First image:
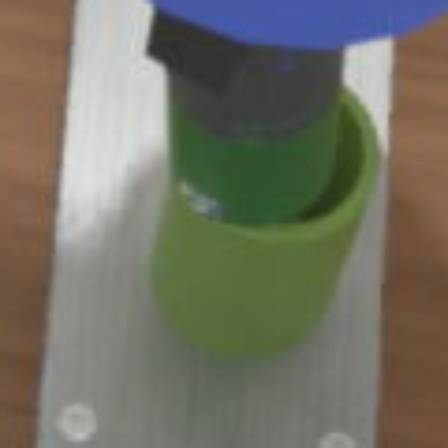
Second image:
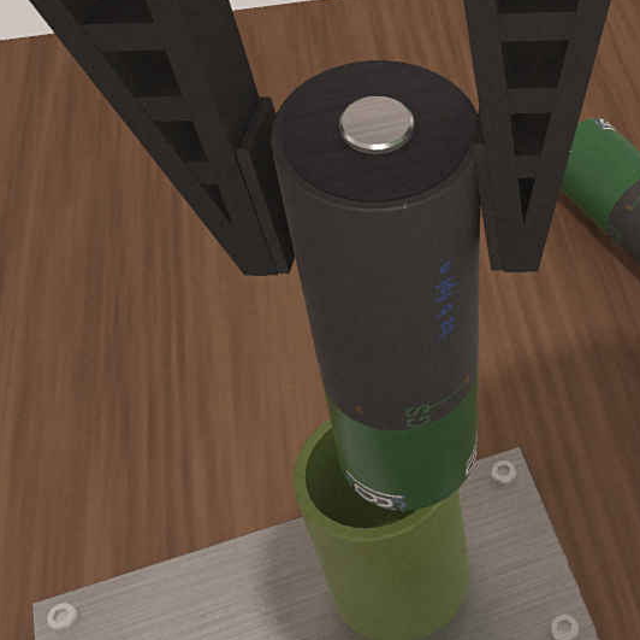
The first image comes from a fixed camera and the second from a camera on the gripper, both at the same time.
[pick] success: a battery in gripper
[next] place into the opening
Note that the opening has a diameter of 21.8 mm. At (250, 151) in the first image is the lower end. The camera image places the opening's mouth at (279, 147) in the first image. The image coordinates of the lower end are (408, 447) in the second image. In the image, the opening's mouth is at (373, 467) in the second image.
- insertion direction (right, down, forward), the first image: [-0.02, 0.43, 0.90]
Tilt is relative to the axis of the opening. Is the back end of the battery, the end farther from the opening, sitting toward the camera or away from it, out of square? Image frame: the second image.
Toward the camera
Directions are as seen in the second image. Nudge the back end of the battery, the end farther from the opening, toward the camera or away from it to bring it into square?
Away from it
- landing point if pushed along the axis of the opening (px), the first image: (241, 183)
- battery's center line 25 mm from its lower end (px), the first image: (254, 64)
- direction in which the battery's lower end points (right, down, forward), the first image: [0.09, 0.41, 0.91]
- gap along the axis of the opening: 9 mm
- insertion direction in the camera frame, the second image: [-0.02, 0.65, 0.76]
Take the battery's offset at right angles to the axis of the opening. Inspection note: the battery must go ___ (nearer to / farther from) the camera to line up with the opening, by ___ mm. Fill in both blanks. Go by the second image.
Farther from, 4 mm
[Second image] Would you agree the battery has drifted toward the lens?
Yes
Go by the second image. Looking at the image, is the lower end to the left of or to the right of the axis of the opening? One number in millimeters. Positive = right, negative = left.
6
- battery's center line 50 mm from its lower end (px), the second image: (389, 249)
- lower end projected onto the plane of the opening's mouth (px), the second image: (414, 479)
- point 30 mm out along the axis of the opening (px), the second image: (345, 355)
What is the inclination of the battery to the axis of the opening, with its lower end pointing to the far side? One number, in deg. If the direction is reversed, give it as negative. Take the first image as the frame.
3
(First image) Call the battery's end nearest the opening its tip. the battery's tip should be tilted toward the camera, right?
yes
